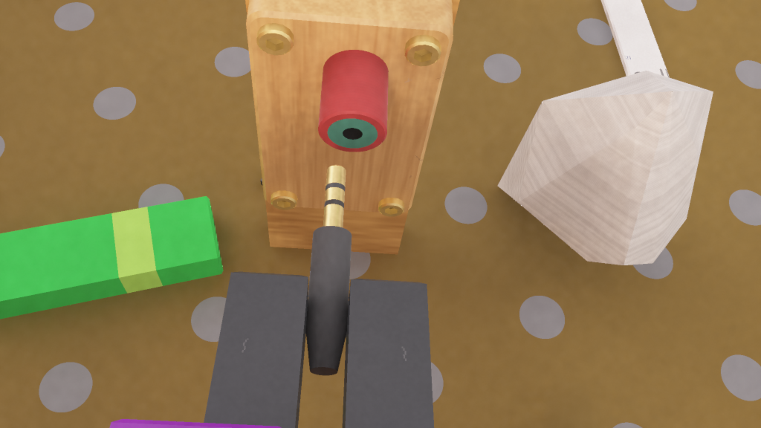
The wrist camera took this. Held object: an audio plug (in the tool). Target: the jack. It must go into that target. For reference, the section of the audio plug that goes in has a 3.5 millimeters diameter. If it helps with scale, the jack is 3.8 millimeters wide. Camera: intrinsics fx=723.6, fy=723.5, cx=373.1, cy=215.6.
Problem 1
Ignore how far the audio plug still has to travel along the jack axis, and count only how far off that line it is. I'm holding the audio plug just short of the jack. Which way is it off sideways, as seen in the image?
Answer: Left.

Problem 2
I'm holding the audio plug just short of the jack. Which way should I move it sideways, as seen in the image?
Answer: Right.

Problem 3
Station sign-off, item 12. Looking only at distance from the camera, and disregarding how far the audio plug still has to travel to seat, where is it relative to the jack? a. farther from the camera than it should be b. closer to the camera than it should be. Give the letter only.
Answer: a
